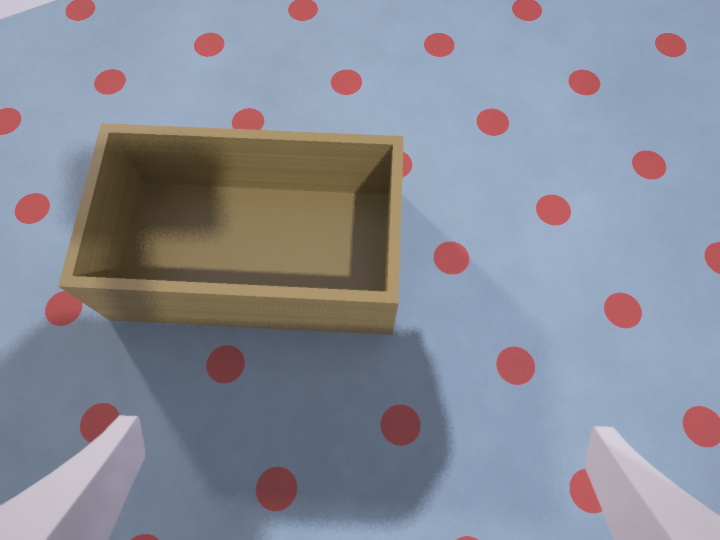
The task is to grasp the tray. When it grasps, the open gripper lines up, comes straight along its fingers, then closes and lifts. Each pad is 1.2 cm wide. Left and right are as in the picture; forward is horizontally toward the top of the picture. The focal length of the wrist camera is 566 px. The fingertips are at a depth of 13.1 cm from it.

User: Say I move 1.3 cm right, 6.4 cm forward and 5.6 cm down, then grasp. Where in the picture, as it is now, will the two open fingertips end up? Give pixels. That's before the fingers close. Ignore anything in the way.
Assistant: (258, 266) and (542, 271)

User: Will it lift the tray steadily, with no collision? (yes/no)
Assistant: no
